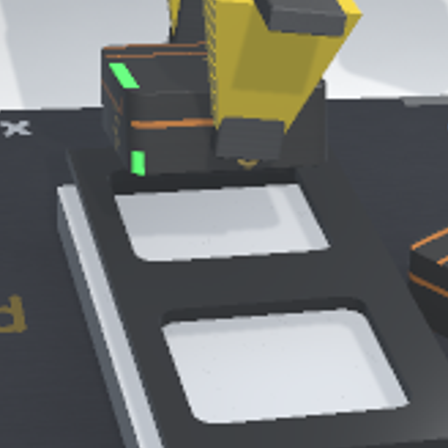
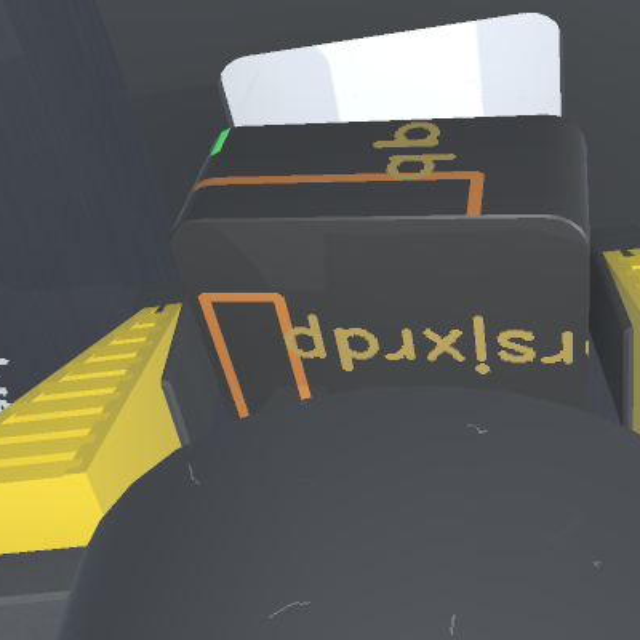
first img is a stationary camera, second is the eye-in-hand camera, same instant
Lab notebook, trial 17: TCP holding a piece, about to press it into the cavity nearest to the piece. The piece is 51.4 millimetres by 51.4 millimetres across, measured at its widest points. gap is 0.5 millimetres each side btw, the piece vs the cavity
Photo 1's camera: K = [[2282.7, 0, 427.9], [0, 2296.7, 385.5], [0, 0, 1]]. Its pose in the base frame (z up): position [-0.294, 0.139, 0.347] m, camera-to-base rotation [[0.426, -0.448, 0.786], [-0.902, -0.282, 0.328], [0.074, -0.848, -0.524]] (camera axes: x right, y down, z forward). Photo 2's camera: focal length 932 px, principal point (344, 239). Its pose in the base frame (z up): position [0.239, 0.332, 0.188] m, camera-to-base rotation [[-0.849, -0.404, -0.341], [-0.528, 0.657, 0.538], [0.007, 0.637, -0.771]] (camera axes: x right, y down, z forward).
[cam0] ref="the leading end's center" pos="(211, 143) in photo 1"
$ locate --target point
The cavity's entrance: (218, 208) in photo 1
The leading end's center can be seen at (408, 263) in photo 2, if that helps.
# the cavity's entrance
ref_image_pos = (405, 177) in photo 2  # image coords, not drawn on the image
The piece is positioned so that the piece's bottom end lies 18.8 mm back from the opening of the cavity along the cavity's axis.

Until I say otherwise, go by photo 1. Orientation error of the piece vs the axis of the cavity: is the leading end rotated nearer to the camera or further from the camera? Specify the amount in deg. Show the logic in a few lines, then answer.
If it were straight, the piece would be seen about 64° from end-on
It's seen about 74° from end-on
Its rear end leans 74 - 64 = 10° further from the camera, so its leading end points nearer to the camera
So: 10° nearer
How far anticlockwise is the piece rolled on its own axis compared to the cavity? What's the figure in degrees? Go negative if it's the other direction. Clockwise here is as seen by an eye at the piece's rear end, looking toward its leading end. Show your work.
Across its leading end, its midline runs from (114, 148) to (307, 138)
Matched to the cavity, that would run from (114, 148) to (306, 138)
So it's rolled about 1° clockwise
So: -1
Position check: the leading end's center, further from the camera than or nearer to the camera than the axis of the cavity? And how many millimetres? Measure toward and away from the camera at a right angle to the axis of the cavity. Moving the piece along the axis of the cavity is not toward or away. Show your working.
Photo 1: leading end at (211, 143), cavity at (218, 208)
Photo 2: leading end at (408, 263), cavity at (405, 177)
Let g be the gap along the axis, d the offset away from photo 1's camera, and s the offset to the right in photo 1
s ≈ -2.3 mm
In photo 1 it looks 16.9 mm out along the axis: 0.89 g + 0.46 d = 16.9
In photo 2 it looks -0.7 mm across the axis (right is positive): -0.99 d + 0.17 s = -0.7
Solving: g = 18.8 mm, d = 0.3 mm
So: 0.3 mm further
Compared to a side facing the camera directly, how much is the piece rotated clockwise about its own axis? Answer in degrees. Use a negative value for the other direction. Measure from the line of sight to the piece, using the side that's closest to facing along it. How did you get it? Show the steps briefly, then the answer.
Across its leading end, its midline runs from (114, 148) to (307, 138)
Square to the camera, that would run from (113, 143) to (309, 143)
So it's rolled about 11° anticlockwise
So: -11
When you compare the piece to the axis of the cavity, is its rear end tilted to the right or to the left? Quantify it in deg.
2° left
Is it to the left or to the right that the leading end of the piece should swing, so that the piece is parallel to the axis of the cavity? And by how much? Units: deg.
2° left
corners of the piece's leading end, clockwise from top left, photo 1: (99, 122), (285, 113), (330, 165), (129, 176)
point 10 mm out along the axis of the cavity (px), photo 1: (219, 174)
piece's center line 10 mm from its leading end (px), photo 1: (211, 106)
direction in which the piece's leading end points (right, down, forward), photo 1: [-0.03, 0.93, 0.37]
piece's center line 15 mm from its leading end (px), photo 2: (395, 335)
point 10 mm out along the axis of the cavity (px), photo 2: (408, 215)
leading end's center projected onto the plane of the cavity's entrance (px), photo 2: (401, 188)
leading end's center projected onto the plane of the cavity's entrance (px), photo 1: (210, 207)
